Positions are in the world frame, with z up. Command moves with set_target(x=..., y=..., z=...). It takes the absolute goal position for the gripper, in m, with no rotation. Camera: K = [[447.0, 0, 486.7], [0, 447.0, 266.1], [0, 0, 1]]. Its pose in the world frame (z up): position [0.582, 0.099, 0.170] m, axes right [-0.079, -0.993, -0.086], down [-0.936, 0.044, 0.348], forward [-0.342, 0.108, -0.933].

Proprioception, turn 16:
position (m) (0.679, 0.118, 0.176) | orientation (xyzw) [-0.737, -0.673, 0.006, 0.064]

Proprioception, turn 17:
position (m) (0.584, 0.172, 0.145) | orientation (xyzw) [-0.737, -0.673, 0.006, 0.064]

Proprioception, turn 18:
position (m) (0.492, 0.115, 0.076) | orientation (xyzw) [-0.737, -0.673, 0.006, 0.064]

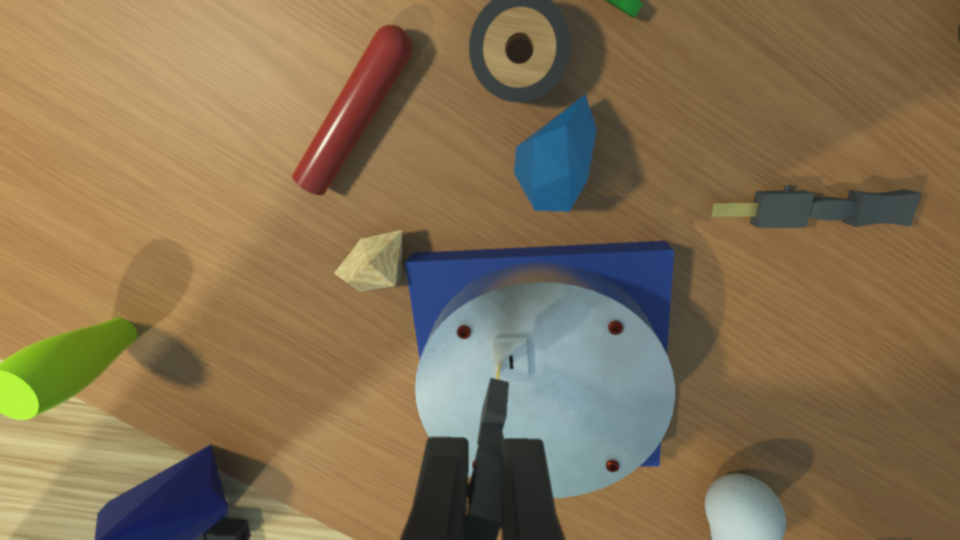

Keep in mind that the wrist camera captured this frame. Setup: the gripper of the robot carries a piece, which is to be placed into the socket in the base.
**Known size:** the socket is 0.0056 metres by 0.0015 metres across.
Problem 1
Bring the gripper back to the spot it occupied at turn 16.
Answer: set_target(x=0.679, y=0.118, z=0.176)
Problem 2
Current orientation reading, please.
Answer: [-0.737, -0.673, 0.006, 0.064]
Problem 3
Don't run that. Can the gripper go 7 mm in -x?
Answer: set_target(x=0.485, y=0.115, z=0.076)
